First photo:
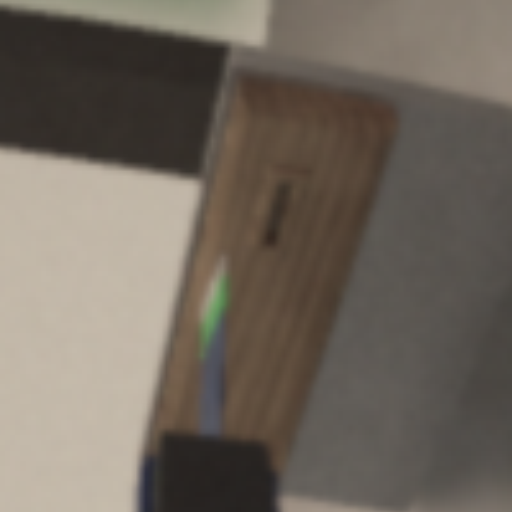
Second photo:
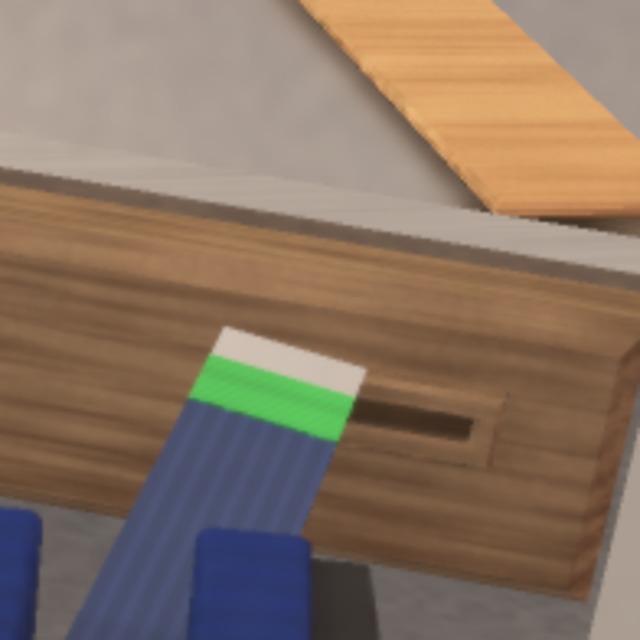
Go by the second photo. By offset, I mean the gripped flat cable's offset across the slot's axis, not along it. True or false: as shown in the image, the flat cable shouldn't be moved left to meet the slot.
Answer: True
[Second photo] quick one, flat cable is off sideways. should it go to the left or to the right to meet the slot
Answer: to the right
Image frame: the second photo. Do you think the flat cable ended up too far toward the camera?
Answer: Yes
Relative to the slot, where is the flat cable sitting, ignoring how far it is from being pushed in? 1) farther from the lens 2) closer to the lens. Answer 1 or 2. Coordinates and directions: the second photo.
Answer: 2
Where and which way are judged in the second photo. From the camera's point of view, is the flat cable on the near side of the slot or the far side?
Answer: The near side.
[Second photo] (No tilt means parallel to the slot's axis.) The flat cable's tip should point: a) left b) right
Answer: a
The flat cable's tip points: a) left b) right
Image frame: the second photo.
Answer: b
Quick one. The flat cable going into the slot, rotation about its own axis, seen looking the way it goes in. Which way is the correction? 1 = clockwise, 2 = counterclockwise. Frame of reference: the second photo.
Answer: 2
